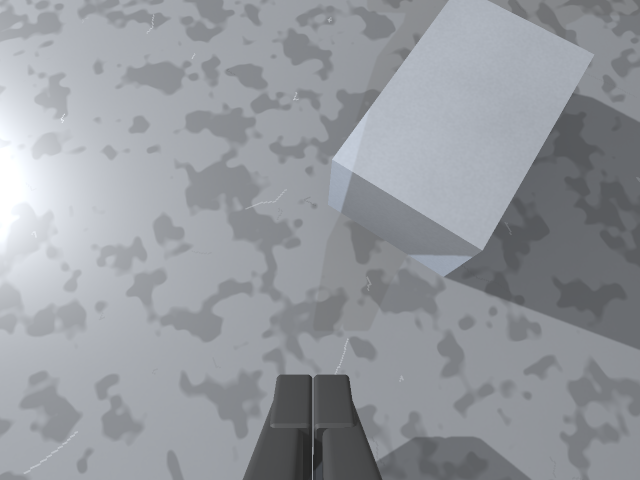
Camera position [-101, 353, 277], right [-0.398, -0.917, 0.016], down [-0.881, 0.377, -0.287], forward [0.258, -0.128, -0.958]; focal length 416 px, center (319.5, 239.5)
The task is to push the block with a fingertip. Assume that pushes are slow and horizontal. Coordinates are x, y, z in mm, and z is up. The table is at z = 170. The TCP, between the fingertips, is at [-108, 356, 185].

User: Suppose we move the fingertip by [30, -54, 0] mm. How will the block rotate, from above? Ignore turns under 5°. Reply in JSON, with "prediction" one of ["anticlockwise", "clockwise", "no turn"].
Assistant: {"prediction": "anticlockwise"}

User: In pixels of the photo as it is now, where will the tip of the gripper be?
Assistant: [468, 186]

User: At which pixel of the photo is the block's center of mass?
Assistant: [451, 135]
